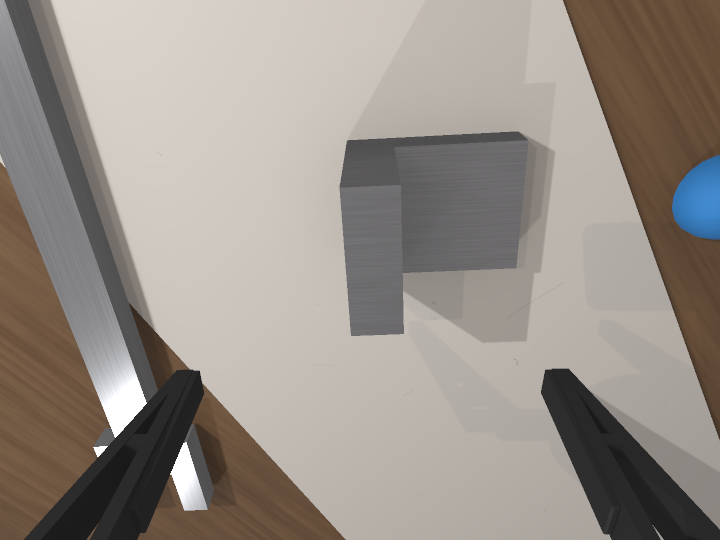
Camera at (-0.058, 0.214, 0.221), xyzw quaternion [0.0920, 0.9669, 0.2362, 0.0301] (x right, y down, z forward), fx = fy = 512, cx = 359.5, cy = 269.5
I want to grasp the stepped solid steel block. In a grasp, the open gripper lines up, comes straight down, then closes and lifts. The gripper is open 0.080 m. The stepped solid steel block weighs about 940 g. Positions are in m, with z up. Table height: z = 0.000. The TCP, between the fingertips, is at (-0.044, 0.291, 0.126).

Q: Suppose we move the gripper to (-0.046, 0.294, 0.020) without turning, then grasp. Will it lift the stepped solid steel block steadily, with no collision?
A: Yes.

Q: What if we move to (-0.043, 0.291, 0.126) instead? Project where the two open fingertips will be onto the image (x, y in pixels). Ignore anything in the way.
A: (199, 382) and (538, 380)

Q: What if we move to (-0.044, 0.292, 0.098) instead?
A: (232, 320) and (512, 318)

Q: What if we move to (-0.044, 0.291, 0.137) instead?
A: (187, 413) and (557, 412)

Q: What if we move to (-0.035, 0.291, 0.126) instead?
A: (167, 386) and (504, 385)
